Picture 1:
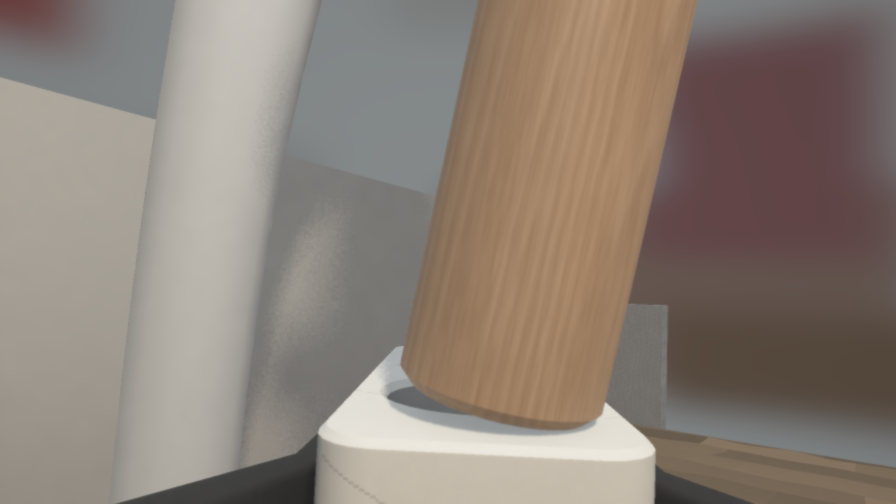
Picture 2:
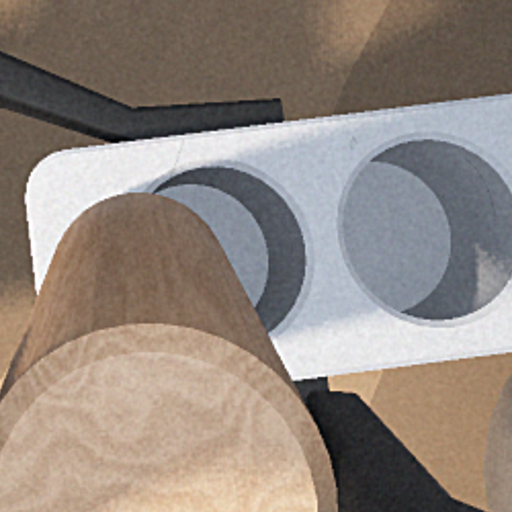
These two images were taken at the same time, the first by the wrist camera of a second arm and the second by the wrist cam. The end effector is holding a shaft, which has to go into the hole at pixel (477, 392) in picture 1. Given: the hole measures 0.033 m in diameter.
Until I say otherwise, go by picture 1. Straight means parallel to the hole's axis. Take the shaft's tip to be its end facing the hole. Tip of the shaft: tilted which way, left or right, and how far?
10° to the left
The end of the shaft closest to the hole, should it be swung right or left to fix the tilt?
It should be swung right.
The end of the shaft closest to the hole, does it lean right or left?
It leans left.
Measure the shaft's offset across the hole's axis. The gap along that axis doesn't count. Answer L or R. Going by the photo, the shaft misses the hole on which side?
R
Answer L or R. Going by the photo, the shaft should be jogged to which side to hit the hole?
L
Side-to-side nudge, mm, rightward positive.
-3 mm
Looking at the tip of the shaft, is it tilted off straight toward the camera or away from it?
Away
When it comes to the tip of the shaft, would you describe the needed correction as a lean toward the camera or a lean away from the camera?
Toward
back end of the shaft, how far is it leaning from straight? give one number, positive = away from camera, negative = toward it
-4°
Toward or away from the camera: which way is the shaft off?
Toward the camera
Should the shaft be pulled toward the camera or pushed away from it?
pushed
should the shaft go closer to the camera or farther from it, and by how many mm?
farther from the camera, 15 mm
